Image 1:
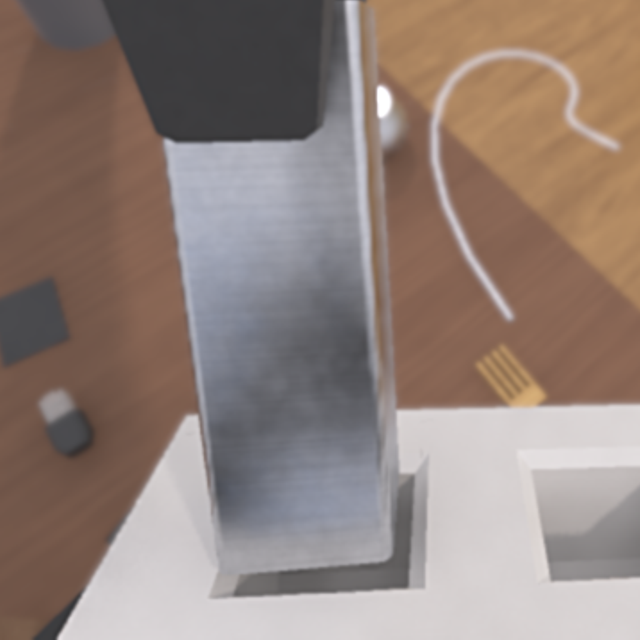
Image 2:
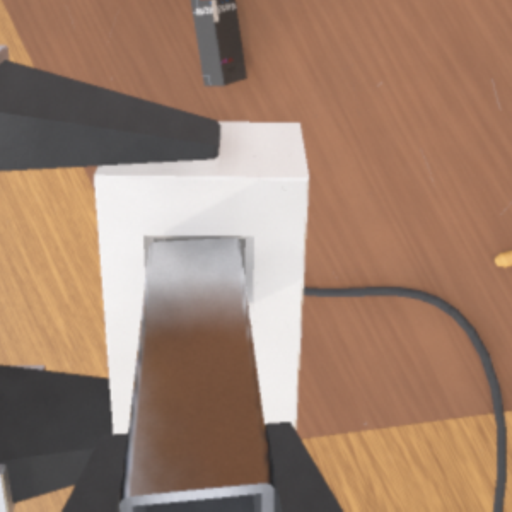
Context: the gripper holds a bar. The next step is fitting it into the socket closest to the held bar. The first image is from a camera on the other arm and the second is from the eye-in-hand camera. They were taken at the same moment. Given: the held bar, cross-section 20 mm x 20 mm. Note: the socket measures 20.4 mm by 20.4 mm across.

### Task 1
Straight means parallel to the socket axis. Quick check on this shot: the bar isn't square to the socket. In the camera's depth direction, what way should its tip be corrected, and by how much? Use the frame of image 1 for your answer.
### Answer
Away from the camera, 5.5°
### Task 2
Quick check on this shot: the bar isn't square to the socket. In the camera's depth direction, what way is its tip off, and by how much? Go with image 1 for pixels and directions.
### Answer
Toward the camera, 5.5°
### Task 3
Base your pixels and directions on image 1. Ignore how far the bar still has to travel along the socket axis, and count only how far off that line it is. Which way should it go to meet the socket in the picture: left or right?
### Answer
Right
